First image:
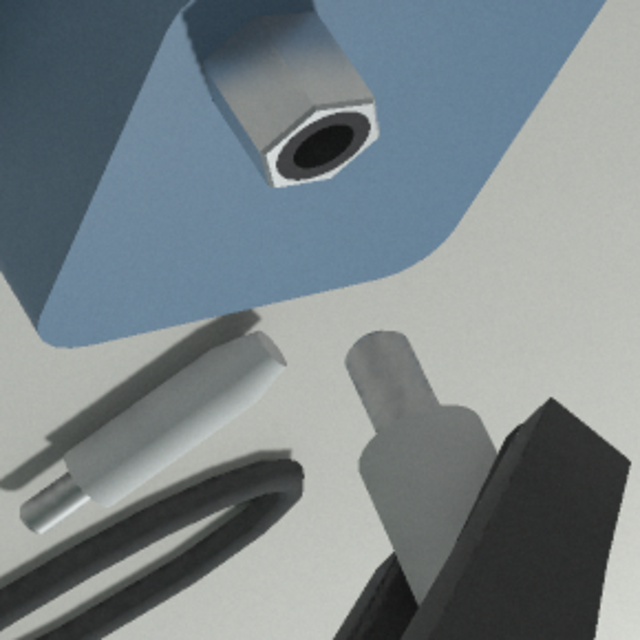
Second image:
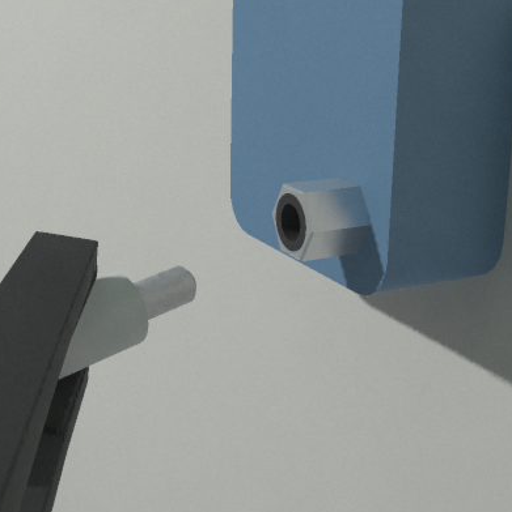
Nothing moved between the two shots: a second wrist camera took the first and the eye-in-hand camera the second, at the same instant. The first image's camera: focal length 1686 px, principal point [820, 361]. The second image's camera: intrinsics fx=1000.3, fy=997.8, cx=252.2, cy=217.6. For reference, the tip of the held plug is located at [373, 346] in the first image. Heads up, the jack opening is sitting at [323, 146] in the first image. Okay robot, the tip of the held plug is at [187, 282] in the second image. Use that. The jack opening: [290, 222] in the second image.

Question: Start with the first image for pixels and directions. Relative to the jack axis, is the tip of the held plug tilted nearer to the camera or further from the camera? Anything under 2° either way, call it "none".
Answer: further
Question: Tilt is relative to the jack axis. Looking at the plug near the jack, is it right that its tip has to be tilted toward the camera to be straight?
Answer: Yes
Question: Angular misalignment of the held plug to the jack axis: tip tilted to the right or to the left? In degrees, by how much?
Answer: 6° right
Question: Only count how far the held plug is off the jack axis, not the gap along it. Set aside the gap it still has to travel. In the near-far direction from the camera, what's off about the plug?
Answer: It's too near the camera.
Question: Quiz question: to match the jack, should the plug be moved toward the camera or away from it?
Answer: Away from it
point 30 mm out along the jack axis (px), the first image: [496, 404]
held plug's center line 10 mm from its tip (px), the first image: [417, 437]
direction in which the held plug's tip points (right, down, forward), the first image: [-0.47, -0.74, 0.48]
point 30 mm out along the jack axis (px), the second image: [115, 245]
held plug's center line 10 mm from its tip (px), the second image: [131, 305]
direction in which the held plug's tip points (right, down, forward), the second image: [0.74, -0.28, 0.62]
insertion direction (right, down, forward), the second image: [0.88, -0.11, 0.46]
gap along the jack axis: 2.32 cm
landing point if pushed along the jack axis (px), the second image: [324, 261]
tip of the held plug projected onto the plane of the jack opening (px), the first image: [236, 135]
